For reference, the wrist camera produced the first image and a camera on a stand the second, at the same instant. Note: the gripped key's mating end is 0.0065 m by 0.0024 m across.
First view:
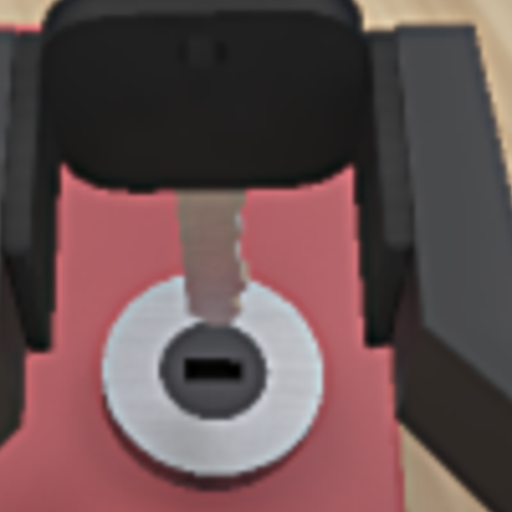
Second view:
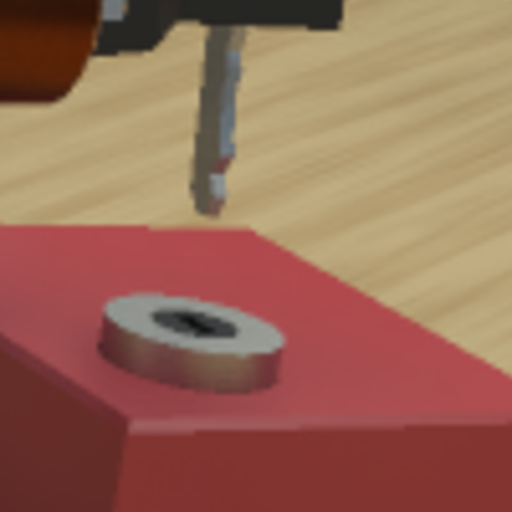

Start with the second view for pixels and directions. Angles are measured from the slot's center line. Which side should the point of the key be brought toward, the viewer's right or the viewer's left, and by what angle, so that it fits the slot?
The viewer's left, 4°
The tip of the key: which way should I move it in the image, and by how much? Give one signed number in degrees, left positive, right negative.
4°
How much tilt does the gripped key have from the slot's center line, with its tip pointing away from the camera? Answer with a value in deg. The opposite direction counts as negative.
-6
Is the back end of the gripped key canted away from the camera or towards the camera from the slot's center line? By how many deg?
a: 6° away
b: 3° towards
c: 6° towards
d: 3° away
a
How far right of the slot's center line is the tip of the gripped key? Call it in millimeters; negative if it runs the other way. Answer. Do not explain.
-0.9
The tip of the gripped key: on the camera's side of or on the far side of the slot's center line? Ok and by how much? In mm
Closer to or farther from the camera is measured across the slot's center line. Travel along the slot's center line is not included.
0.2 mm to the far side
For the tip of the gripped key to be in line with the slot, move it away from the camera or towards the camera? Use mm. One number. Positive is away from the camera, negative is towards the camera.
-0.2
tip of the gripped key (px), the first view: [219, 315]
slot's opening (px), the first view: [213, 370]
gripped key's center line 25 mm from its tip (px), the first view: [212, 191]
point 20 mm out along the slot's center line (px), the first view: [230, 290]
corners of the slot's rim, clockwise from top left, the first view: [183, 358], [243, 360], [244, 382], [183, 381]
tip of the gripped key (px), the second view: [207, 215]
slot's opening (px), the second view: [194, 324]
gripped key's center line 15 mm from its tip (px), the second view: [220, 102]
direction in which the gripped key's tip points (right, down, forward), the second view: [-0.12, 0.93, 0.35]
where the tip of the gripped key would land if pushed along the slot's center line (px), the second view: [188, 322]
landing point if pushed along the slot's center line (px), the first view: [207, 374]
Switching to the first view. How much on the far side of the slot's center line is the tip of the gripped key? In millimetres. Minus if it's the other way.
-0.7
